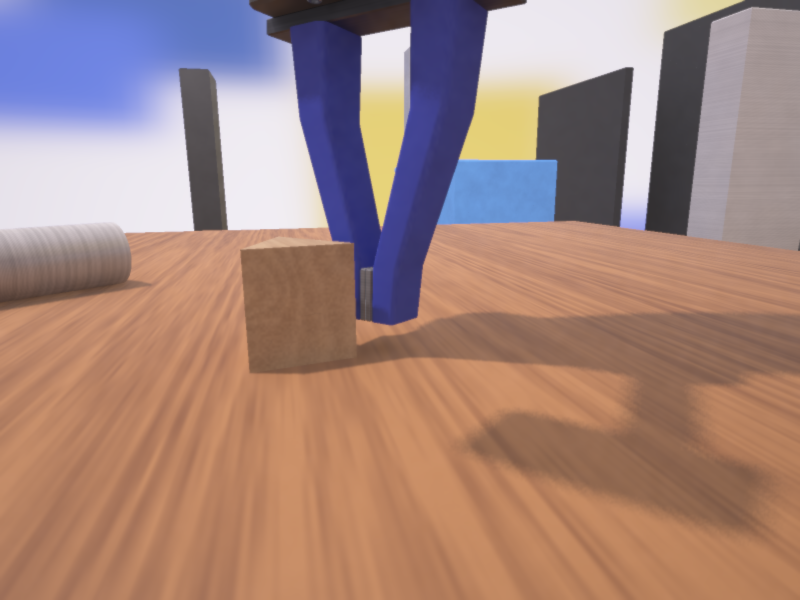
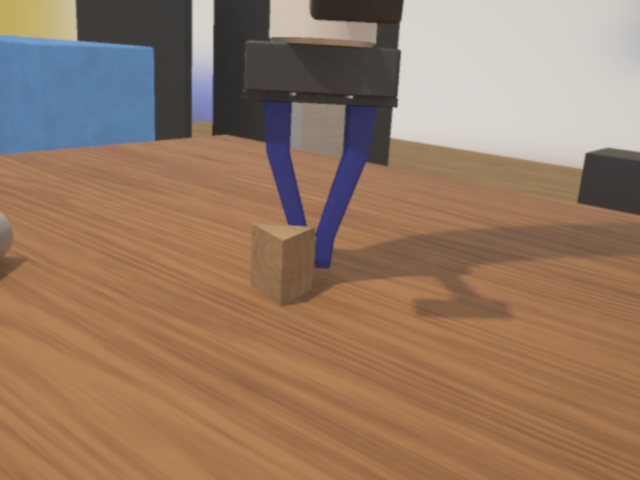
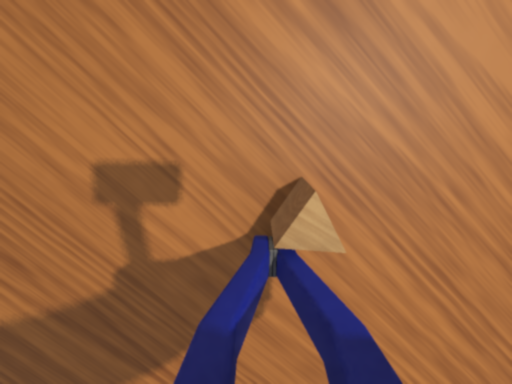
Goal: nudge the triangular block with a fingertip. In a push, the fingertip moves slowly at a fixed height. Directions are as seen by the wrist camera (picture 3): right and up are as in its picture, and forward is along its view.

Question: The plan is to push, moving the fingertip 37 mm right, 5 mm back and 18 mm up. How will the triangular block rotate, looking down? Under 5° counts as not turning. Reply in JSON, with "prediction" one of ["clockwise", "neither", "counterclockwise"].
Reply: {"prediction": "counterclockwise"}
